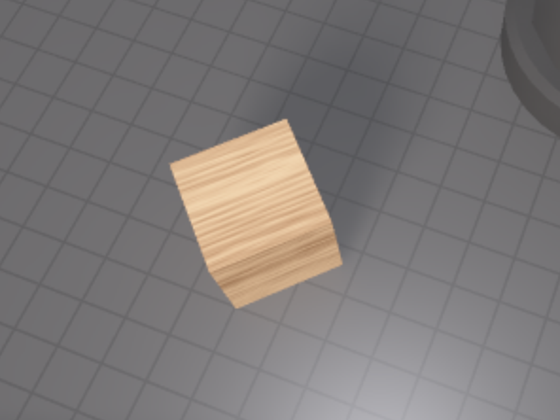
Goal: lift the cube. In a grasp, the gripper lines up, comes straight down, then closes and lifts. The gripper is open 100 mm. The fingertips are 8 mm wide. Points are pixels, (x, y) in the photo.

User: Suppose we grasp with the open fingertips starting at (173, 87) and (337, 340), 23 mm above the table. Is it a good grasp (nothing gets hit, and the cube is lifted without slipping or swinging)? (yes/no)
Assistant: yes
